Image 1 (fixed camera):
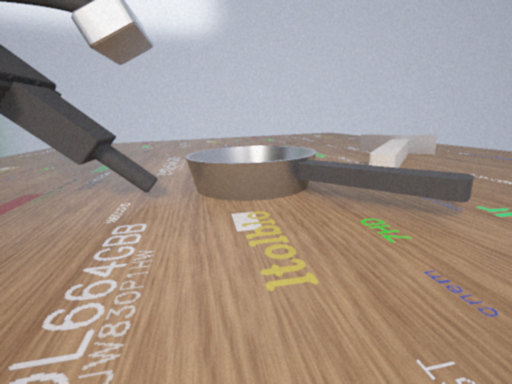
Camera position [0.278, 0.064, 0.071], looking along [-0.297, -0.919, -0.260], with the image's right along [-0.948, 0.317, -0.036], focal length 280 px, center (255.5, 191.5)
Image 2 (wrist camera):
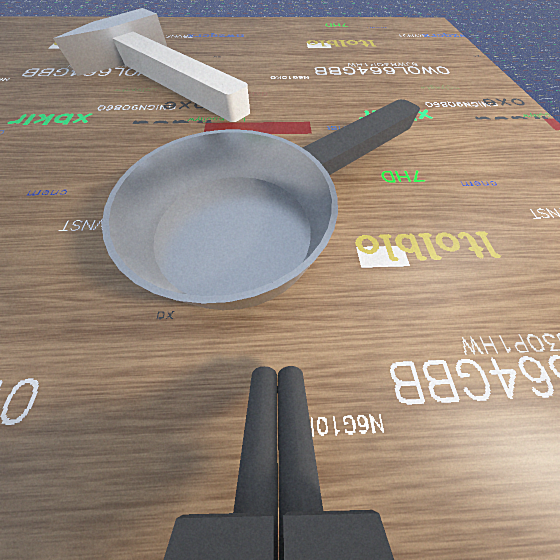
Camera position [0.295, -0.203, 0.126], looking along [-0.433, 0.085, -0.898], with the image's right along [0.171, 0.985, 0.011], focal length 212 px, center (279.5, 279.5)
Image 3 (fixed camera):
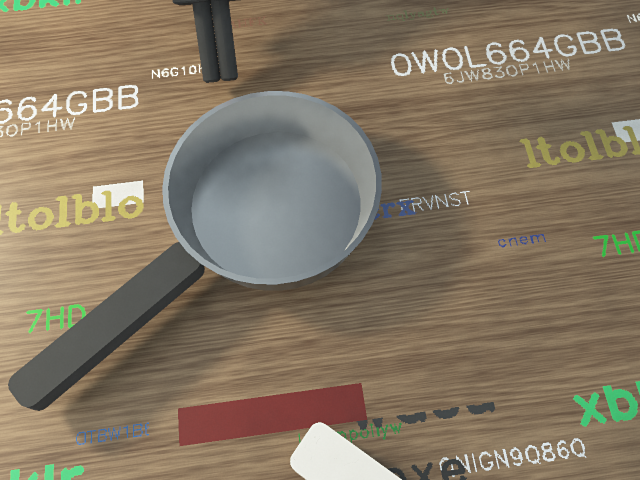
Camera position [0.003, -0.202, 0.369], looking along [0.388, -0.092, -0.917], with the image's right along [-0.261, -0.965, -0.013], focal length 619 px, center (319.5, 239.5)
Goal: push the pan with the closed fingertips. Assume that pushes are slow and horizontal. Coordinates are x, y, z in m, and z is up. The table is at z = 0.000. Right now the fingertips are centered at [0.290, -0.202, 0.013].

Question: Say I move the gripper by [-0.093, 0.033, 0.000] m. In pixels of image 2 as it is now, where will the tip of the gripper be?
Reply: [302, 220]

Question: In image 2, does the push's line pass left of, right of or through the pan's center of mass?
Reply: Right of it

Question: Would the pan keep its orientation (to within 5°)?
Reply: No.
